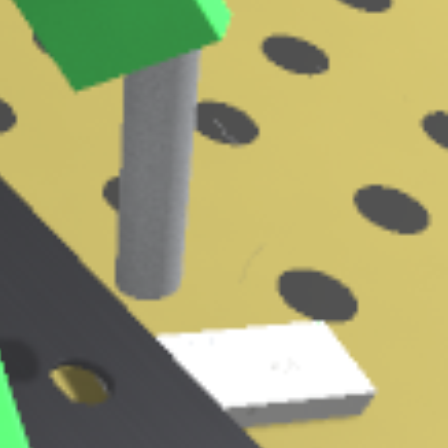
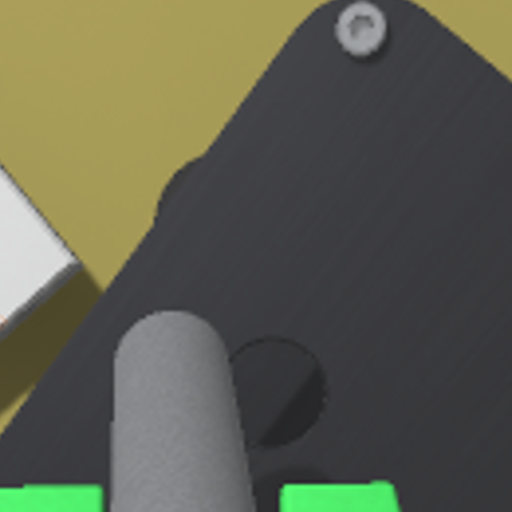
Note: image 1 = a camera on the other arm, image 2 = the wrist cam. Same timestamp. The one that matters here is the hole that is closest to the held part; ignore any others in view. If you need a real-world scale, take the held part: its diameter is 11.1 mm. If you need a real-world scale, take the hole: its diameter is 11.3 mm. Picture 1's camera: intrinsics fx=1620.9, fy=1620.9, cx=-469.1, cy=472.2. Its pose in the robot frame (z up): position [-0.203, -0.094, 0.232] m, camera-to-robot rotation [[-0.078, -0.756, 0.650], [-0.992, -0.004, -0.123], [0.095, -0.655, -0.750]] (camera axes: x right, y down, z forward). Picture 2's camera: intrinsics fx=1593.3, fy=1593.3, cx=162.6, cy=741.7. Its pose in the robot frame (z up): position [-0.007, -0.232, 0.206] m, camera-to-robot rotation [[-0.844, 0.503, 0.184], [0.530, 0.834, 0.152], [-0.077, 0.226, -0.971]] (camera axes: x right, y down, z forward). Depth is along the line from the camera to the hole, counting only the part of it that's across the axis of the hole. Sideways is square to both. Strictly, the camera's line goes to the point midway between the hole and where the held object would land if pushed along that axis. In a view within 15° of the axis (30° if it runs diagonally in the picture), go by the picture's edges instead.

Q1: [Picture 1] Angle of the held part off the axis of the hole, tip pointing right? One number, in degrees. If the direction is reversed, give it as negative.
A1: 17
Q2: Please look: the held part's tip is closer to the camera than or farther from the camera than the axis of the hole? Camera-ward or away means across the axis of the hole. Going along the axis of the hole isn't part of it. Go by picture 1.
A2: farther
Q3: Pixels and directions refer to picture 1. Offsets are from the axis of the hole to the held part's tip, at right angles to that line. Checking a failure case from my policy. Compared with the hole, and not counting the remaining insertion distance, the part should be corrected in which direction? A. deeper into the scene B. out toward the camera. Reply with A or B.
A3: B
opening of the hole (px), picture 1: (82, 380)
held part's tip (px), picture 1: (148, 279)
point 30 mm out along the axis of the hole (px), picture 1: (144, 256)
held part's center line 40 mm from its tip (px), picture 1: (160, 88)
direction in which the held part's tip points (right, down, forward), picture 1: [0.22, 0.68, 0.70]
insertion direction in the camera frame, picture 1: [-0.10, 0.66, 0.75]
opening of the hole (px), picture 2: (272, 394)
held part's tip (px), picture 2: (171, 368)
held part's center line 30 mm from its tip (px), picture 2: (180, 482)
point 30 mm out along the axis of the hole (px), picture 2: (268, 399)
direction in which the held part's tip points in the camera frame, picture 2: [-0.02, -0.51, 0.86]
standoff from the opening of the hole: 19 mm
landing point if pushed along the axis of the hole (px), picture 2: (184, 368)
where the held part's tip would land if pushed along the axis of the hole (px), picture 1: (109, 355)
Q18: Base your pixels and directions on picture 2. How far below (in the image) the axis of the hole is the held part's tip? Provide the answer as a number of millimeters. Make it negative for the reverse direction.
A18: -3
